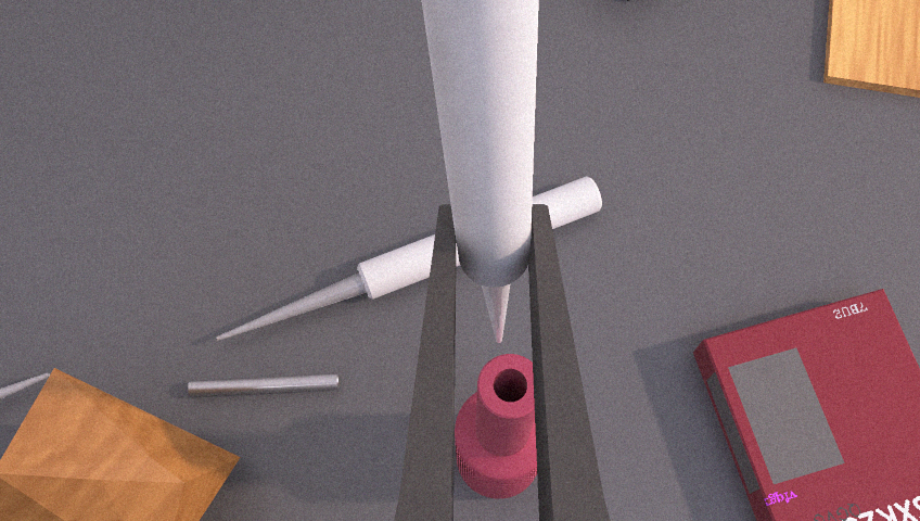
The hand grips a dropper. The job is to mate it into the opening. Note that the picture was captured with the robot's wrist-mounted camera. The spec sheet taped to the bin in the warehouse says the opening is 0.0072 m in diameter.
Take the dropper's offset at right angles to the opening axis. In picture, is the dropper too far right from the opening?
No
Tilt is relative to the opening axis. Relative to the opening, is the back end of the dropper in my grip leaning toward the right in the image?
No
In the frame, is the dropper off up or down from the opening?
up
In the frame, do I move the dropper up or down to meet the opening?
down
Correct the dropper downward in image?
Yes
